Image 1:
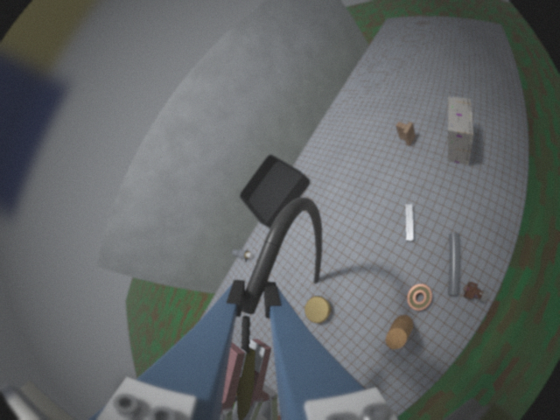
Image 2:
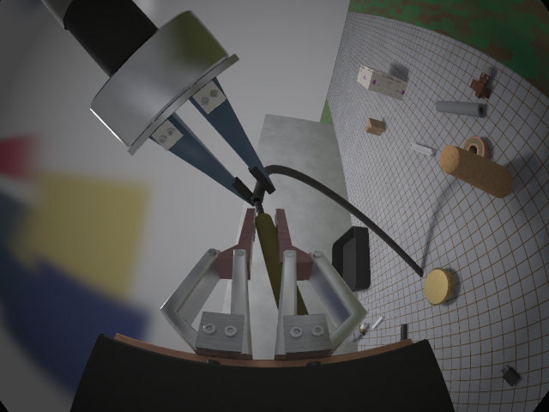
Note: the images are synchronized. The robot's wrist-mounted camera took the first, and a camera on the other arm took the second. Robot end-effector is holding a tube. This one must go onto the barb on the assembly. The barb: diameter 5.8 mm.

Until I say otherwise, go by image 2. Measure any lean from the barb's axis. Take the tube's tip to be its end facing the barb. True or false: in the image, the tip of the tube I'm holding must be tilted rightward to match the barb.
True
